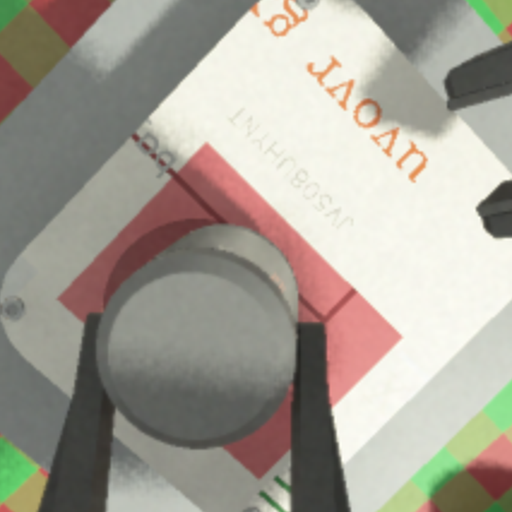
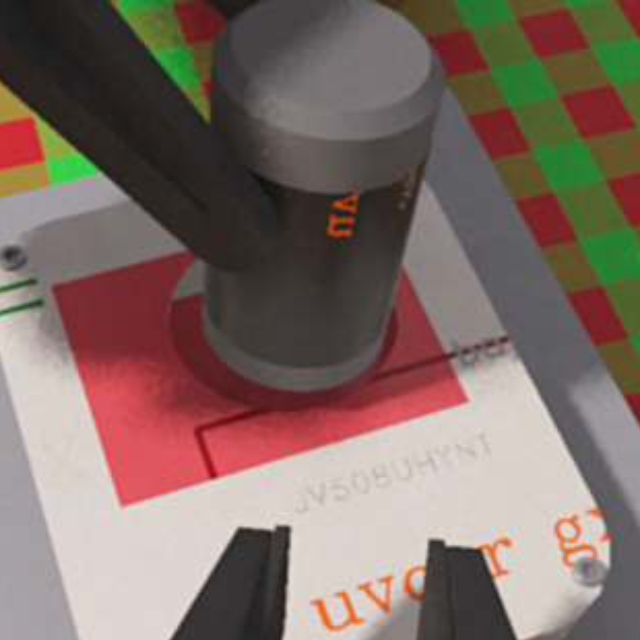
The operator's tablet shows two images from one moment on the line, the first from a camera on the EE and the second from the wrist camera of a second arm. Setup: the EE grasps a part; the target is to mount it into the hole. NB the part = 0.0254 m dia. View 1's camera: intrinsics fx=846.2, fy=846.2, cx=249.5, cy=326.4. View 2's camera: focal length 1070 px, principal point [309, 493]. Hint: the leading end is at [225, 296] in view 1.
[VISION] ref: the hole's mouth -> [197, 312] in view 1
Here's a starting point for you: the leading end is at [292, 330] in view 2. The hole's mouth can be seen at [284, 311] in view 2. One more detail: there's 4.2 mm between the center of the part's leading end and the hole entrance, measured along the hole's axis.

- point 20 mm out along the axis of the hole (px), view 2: [285, 221]
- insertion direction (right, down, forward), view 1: [-0.10, -0.21, 0.97]
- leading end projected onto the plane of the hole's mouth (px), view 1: [224, 291]
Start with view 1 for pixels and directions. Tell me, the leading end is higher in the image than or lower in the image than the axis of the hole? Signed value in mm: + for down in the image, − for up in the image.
-3.8
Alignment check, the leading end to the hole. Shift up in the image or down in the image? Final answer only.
down
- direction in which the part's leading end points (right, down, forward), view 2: [-0.11, 0.56, 0.82]
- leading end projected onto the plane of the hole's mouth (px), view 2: [292, 346]
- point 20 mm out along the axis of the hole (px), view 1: [202, 338]
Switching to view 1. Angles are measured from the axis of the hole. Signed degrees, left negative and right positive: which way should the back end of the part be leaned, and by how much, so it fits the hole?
+9.5°
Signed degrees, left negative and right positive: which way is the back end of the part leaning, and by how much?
-9.5°
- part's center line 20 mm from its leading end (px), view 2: [307, 221]
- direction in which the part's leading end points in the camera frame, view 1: [0.06, -0.21, 0.98]
